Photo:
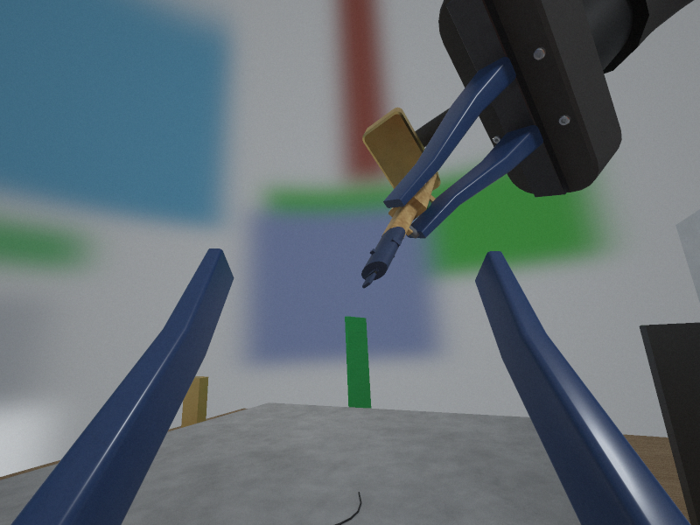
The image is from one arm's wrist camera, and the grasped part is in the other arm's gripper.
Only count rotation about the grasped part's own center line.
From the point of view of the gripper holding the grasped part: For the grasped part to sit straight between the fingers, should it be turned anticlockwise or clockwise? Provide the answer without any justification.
anticlockwise

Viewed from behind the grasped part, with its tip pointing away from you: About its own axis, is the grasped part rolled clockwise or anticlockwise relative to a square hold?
clockwise
